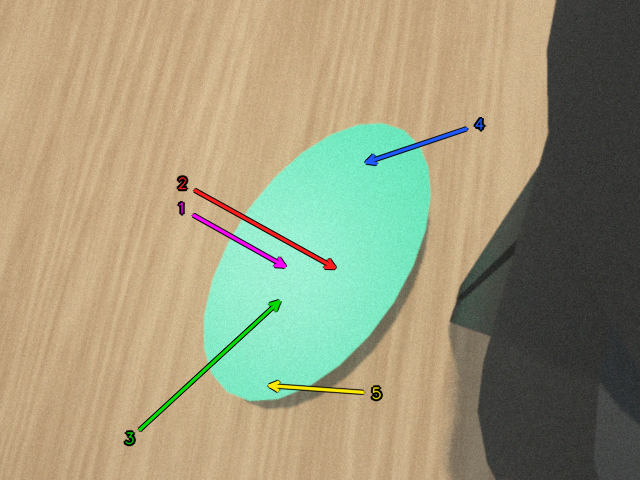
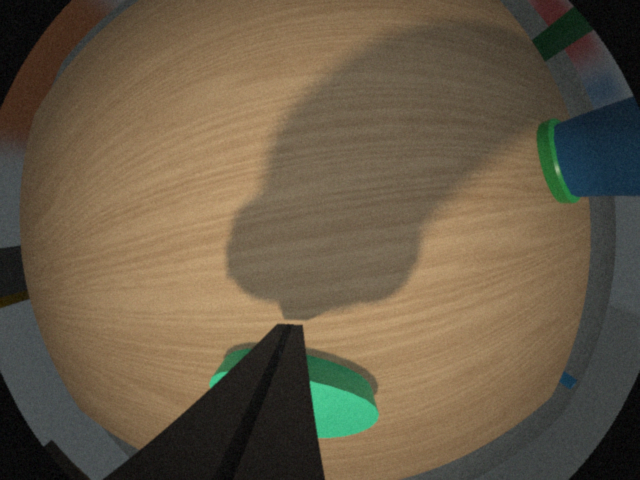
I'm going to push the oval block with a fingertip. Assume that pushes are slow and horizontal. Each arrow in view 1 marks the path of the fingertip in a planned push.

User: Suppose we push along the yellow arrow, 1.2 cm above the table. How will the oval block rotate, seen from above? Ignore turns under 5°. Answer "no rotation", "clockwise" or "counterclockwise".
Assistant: clockwise
